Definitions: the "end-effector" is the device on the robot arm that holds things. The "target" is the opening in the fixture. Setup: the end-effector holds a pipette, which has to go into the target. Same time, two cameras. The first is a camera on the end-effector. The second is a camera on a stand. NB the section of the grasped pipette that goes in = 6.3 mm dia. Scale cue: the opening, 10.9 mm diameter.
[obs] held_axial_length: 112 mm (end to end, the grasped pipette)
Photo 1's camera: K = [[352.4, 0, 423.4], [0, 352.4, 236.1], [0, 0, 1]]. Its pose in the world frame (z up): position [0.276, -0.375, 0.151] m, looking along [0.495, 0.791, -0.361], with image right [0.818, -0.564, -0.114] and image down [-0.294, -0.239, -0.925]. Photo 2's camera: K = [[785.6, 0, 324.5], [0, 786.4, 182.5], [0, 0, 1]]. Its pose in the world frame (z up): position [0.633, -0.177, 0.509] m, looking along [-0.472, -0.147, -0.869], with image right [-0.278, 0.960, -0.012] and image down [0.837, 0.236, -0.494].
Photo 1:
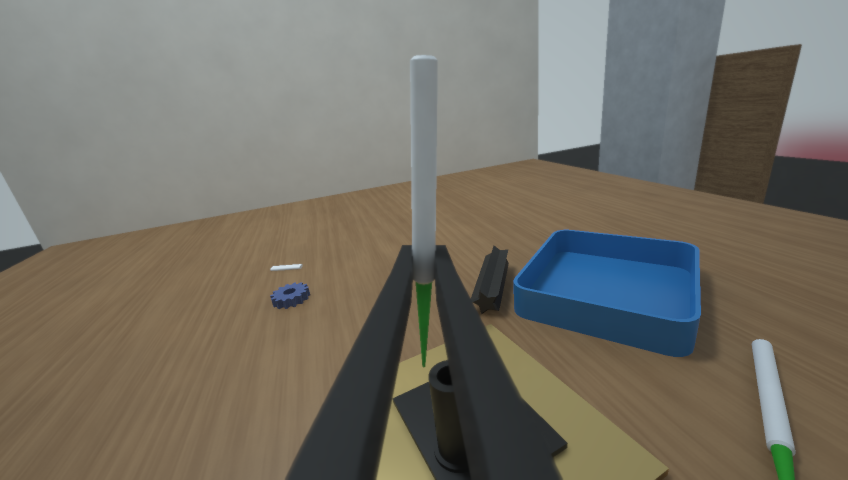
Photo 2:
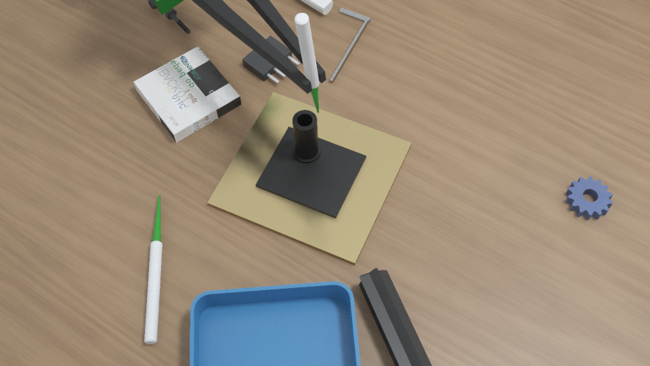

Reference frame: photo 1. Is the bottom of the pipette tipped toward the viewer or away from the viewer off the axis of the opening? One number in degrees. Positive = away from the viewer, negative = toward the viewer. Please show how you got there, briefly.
If it were straight, the pipette would be seen about 49° from end-on
It's seen about 50° from end-on
Its top leans 50 - 49 = 1° away from the viewer, so its bottom points toward the viewer
So: -1
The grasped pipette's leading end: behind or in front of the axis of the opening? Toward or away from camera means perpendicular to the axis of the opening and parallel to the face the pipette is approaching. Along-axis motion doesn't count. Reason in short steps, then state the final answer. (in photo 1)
Photo 1: bottom at (423, 366), opening at (450, 375)
Photo 2: bottom at (318, 112), opening at (304, 120)
Let g be the gap along the axis, d the offset away from photo 1's camera, and s the offset to the right in photo 1
s ≈ -10.0 mm
In photo 1 it looks 4.2 mm out along the axis: 0.73 g + 0.68 d + 0.03 s = 4.2
In photo 2 it looks 5.0 mm out along the axis: 0.56 g - 0.64 d - 0.52 s = 5.0
Solving: g = 3.2 mm, d = 3.1 mm
So: Behind
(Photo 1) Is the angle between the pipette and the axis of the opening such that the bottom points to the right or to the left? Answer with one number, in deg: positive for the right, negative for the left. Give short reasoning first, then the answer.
Bottom at (423, 366)
50 mm back along its center line: (423, 250)
If it were straight, that would be at (407, 253)
The difference has a component of 16.4 px to the right
At about 2.84 px/mm, that's 16.4 / 2.84 = 5.8 mm
Its top leans asin(5.8 / 50) = 7° that way, so its bottom points to the left
So: -7
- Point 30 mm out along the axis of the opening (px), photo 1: (443, 310)
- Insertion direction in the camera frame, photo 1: [0.11, 0.93, 0.36]
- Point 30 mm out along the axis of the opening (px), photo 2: (303, 94)
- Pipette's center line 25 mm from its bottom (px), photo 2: (315, 94)
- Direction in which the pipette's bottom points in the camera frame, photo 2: [0.08, 0.40, 0.91]
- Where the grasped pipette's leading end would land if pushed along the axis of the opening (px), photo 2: (318, 114)
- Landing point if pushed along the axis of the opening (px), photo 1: (424, 372)
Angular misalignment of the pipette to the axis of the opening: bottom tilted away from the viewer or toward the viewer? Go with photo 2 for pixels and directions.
Away
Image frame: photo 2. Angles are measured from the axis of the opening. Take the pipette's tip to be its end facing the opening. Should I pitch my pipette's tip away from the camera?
No.
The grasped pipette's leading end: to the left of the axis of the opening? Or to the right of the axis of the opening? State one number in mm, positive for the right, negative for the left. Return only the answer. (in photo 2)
9.7
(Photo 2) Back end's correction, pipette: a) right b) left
a
